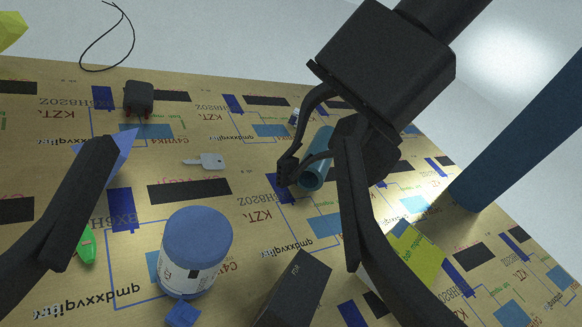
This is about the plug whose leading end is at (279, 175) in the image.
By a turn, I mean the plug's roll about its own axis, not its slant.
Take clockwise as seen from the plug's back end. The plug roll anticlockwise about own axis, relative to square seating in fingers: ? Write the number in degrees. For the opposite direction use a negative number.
-27

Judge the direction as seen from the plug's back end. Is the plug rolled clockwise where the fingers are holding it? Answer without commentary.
Yes

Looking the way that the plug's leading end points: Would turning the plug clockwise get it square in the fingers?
No
